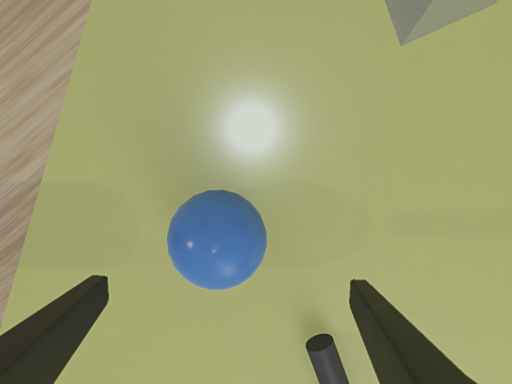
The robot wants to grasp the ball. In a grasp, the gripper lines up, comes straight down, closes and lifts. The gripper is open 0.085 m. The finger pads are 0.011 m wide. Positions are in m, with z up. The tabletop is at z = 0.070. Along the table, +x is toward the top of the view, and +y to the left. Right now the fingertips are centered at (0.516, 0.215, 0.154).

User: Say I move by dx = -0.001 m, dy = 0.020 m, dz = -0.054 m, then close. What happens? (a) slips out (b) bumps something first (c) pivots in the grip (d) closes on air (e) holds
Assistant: e

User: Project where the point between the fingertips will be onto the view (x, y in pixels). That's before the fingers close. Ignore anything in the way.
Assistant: (194, 243)
